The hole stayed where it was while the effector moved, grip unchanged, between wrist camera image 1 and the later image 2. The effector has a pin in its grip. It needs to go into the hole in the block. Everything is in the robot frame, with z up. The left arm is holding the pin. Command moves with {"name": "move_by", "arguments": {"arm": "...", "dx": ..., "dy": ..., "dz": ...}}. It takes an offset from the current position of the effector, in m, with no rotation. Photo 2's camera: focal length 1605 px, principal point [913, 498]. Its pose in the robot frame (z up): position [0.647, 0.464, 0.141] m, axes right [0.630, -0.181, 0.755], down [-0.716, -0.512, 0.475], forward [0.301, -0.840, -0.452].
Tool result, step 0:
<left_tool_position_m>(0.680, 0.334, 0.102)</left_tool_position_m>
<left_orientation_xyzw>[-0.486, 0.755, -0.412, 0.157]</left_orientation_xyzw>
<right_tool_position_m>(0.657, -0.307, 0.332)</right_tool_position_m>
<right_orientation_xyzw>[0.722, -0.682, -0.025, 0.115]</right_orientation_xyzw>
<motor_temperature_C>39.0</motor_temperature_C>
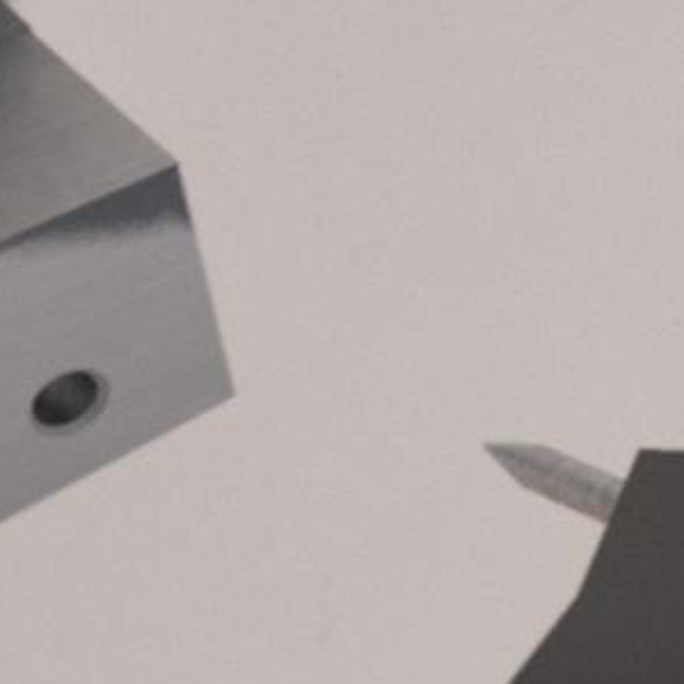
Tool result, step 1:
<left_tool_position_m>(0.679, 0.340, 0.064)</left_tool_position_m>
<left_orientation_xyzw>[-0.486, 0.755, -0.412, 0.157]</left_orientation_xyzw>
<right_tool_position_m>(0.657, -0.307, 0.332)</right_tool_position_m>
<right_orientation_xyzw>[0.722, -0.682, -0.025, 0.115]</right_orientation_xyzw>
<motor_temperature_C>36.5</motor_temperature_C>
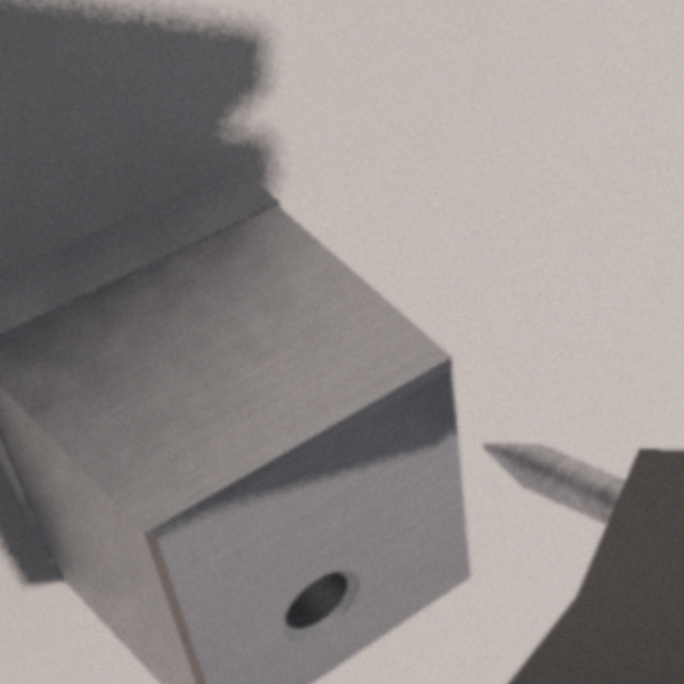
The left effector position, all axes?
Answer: (0.679, 0.340, 0.064)

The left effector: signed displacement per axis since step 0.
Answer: (-0.001, 0.006, -0.038)

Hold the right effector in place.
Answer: {"name": "move_by", "arguments": {"arm": "right", "dx": 0.000, "dy": 0.000, "dz": 0.000}}
